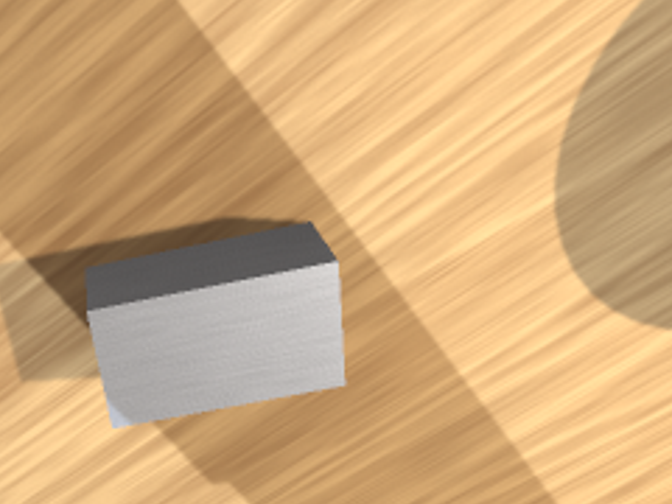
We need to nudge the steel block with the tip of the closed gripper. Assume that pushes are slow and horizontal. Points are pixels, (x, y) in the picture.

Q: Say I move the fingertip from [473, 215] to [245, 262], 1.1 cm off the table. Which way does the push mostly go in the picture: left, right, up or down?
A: left

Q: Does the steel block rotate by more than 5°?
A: Yes
